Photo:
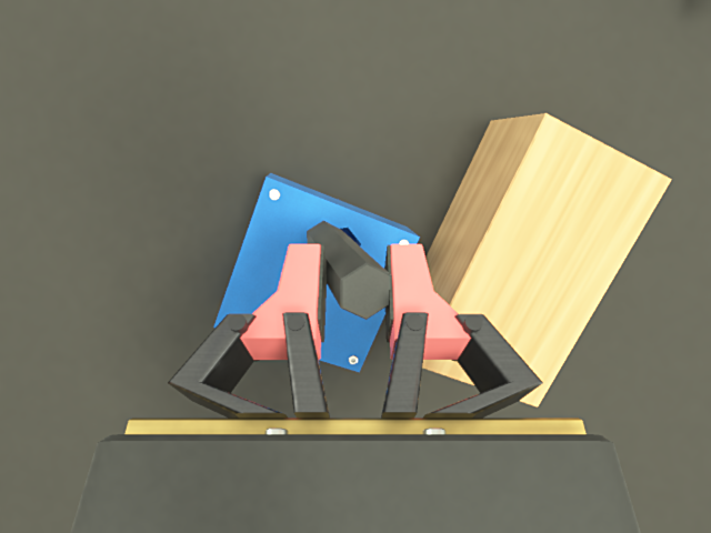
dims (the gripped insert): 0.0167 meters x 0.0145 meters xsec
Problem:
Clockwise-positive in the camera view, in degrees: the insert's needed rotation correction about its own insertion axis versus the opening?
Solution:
22°

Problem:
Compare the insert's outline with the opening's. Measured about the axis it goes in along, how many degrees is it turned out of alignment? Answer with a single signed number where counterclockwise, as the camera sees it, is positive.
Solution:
+22 degrees

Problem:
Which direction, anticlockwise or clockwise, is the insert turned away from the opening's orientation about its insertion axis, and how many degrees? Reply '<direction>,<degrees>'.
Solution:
anticlockwise,22

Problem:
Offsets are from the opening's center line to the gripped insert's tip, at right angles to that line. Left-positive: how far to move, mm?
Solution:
-7 mm

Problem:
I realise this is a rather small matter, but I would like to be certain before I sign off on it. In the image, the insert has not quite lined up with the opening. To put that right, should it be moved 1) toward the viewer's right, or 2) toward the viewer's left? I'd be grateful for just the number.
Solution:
1

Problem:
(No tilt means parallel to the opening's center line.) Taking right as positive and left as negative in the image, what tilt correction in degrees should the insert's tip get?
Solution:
7°

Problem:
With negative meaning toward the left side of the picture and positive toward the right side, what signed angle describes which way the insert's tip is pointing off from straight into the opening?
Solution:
-7°

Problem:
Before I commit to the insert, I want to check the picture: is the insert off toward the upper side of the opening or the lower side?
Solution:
It's off toward the upper side in the picture.

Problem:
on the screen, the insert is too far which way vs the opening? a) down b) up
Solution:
b

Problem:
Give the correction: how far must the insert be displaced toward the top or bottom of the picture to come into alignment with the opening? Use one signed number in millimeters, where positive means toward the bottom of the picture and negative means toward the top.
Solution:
+4 mm
